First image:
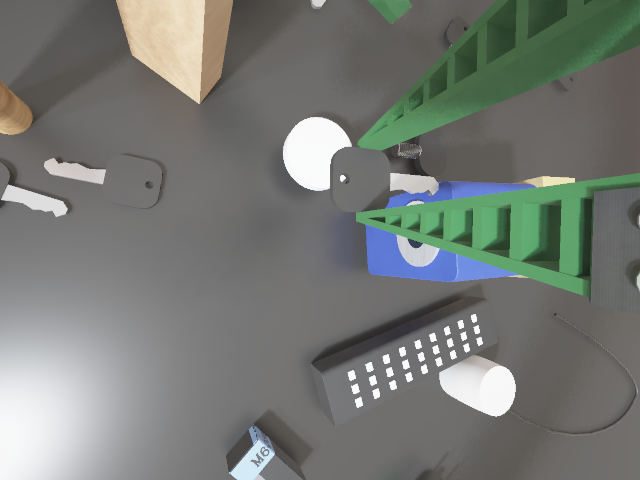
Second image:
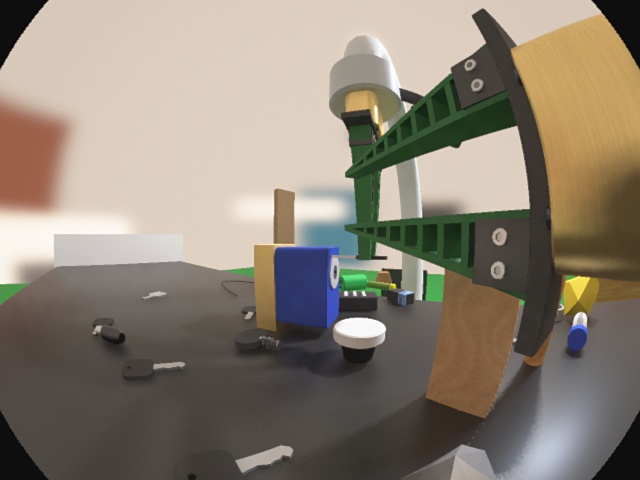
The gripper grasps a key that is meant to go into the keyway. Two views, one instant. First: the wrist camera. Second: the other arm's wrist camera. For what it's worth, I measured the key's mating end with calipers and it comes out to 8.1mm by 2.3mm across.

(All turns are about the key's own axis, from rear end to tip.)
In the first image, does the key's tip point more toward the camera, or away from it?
Away

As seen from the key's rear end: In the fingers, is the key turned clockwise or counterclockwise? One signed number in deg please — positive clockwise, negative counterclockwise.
0.0

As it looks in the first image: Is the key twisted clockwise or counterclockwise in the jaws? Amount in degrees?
0.0 deg
